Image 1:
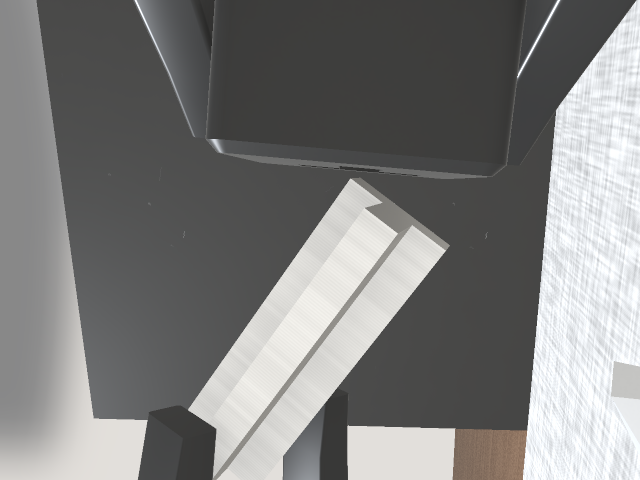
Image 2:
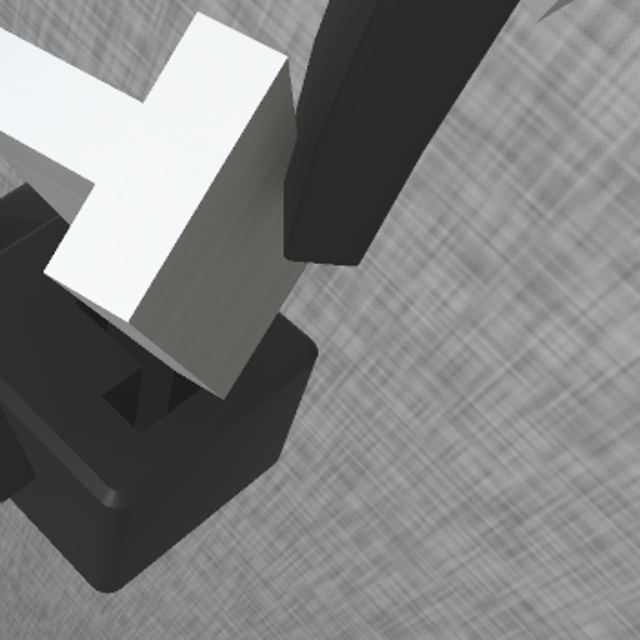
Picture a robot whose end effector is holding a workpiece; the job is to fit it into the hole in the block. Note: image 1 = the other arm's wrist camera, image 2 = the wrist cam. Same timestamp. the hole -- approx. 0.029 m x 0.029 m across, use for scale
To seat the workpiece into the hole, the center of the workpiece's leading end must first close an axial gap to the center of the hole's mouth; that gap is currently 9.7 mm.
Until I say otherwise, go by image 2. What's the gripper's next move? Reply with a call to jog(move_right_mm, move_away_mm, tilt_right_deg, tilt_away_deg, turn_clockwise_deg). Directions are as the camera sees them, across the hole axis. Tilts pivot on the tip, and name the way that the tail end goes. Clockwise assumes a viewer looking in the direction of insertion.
jog(-7.7, -5.2, 10, 30, 14)
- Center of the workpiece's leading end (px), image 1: (393, 215)
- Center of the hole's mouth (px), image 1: (359, 169)
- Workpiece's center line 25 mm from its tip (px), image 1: (333, 296)
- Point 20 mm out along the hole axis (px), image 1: (351, 257)
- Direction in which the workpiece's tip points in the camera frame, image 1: [0.56, -0.78, -0.28]
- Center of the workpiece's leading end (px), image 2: (197, 288)
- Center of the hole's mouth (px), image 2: (145, 338)
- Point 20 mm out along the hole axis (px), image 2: (154, 266)
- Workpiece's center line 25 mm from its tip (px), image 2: (175, 257)
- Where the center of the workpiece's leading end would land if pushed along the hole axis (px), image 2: (190, 322)
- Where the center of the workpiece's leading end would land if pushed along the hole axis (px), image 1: (398, 173)
